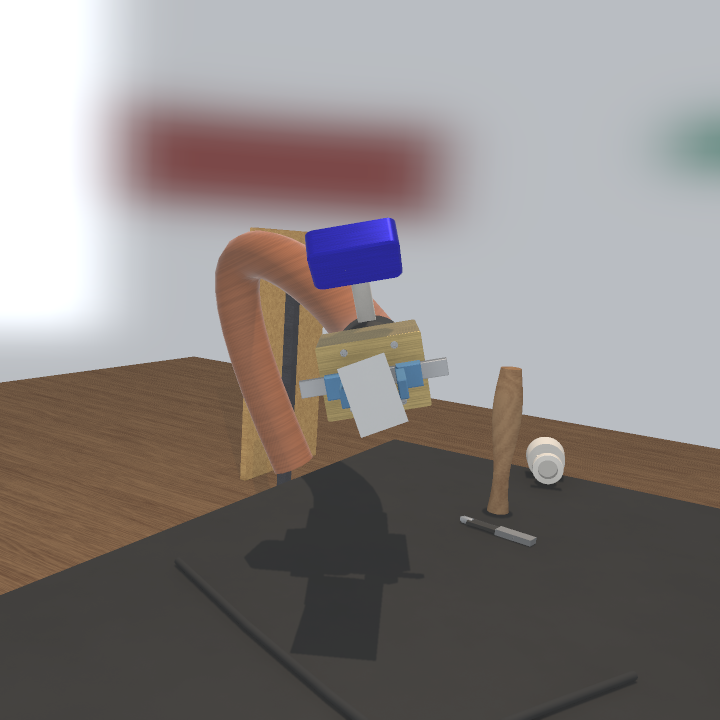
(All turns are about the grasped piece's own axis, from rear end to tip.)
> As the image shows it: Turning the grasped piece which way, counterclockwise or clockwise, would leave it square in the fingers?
clockwise
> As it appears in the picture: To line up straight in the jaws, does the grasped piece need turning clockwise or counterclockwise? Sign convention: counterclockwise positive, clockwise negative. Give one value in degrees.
-10
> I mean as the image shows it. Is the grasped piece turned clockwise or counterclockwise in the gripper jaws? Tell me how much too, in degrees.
counterclockwise, 10 deg
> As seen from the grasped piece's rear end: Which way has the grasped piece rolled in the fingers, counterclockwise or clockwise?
clockwise
